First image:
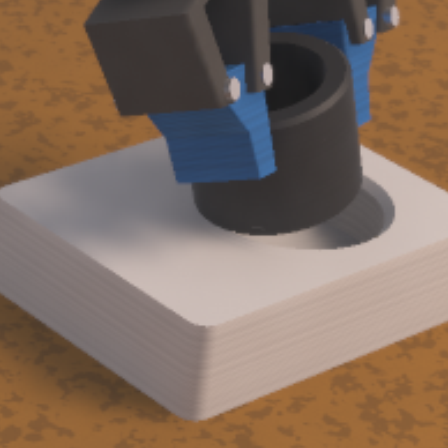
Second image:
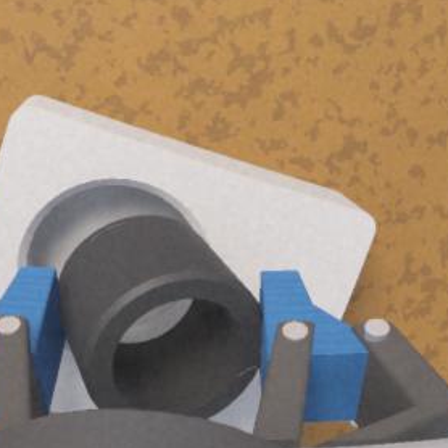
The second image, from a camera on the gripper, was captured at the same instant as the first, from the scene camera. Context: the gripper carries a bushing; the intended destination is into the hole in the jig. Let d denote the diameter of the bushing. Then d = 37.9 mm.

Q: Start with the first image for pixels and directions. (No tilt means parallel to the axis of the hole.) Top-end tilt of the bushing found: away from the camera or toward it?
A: The top end is tilted 9° toward the camera.
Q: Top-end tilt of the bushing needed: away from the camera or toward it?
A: The top end needs tilting 9° away from the camera.
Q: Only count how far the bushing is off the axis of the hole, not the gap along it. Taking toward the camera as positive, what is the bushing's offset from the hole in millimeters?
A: 3.7 mm
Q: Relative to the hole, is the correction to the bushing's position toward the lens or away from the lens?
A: Away from the lens
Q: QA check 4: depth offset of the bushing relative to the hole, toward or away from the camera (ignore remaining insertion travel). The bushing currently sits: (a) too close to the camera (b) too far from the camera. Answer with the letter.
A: a
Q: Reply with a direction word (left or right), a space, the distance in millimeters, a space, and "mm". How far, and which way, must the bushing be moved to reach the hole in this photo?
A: right 4.3 mm
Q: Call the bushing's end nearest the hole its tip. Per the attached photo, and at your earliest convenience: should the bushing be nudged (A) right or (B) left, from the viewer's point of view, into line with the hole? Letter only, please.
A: A
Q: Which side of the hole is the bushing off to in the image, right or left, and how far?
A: Left, 4.3 mm
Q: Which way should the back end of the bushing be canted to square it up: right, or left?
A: It should be canted right.
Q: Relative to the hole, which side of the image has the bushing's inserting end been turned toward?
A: Right
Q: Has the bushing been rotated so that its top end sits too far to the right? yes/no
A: no
